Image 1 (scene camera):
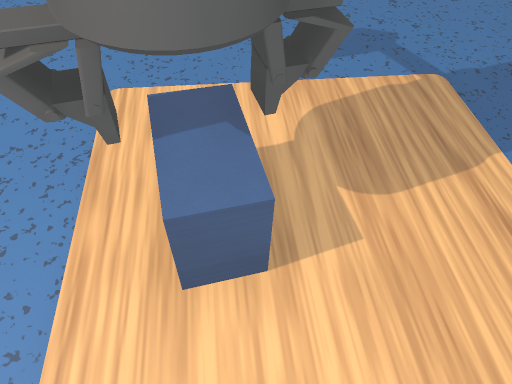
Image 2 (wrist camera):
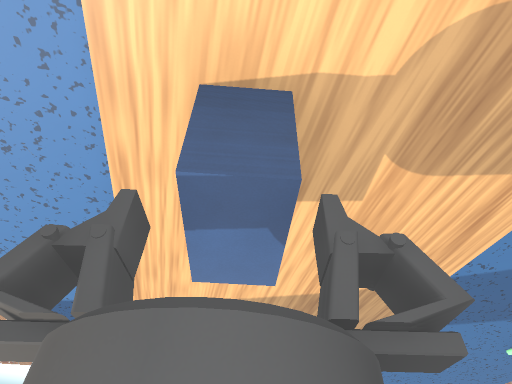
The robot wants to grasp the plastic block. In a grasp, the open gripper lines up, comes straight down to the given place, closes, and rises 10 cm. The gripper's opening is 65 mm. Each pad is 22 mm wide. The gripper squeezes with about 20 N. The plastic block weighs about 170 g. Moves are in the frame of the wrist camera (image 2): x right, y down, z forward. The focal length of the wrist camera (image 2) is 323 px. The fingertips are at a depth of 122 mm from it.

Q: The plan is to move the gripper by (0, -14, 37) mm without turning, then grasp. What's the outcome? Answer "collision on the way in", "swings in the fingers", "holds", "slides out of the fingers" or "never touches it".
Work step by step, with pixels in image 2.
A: Open fingertips: (170, 176) and (303, 179)
Their height above the table: 22 mm
Way in: clear.
The fingers overlap it by 35 mm from their tips.
Width at the pads: 46 mm
Once gripped, the pads press on it head-on.
Weight: about 170 g
Center of mass: (239, 191), 2 mm horizontally from the middle of where it's gripped
The pads can hold that.
Answer: holds
